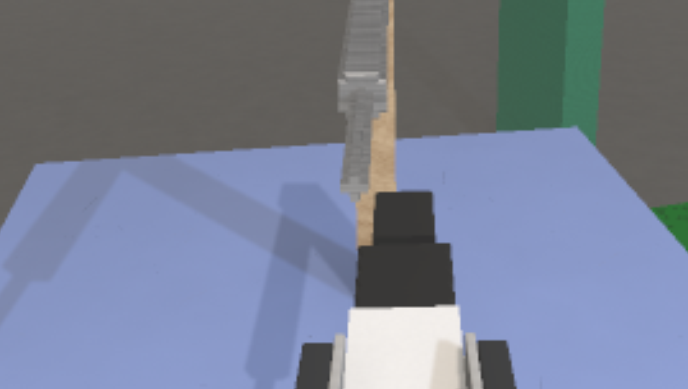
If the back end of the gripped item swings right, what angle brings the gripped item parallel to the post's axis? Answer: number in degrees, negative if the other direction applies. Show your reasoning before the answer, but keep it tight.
Leading end at (404, 215)
30 mm back along its center line: (405, 330)
If it were straight, that would be at (407, 316)
The difference has a component of 1.7 px left
At about 7.29 px/mm, that's 1.7 / 7.29 = 0.2 mm
Its back end leans asin(0.2 / 30) = 0° that way
So: 0
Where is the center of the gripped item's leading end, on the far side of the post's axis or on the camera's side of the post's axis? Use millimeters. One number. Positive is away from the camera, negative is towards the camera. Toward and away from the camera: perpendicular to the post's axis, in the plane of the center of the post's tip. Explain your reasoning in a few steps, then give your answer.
Leading end at (404, 215), post at (354, 188)
Gap along the axis ≈ 15.7 mm
Pushed straight on, it lands at (403, 175)
Its miss has a component of 14.3 px towards the camera
Scale that way ≈ 4.98 px/mm
Offset = 14.3 / 4.98 = 2.9 mm
So: -2.9
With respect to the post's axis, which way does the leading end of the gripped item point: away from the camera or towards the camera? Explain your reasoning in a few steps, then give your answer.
If it were straight, the gripped item would be seen about 27° from end-on
It's seen about 32° from end-on
Its back end leans 32 - 27 = 5° away from the camera, so its leading end points towards the camera
So: towards
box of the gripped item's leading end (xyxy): [374, 189, 433, 240]
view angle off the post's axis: 26 deg
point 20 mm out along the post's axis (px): (349, 241)
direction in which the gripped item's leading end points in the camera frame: [-0.01, -0.40, 0.91]
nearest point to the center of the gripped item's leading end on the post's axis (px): (351, 229)
